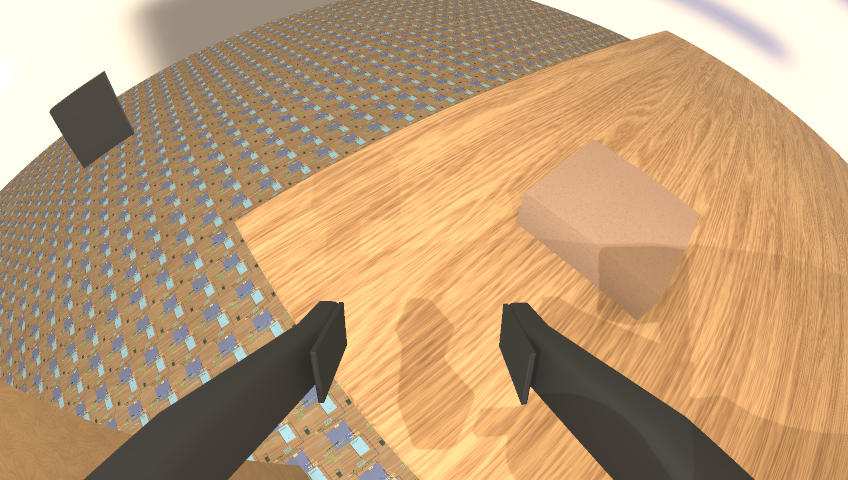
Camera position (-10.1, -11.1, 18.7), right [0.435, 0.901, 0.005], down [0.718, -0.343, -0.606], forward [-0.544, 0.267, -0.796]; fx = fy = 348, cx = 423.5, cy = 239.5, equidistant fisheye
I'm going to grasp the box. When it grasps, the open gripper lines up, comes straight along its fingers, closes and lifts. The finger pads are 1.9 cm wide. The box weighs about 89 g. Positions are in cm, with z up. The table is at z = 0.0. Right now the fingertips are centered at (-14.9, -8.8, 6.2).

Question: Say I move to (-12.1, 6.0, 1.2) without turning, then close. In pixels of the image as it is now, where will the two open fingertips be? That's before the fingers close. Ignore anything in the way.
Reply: (606, 291) and (676, 287)

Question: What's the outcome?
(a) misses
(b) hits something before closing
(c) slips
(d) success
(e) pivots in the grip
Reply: c
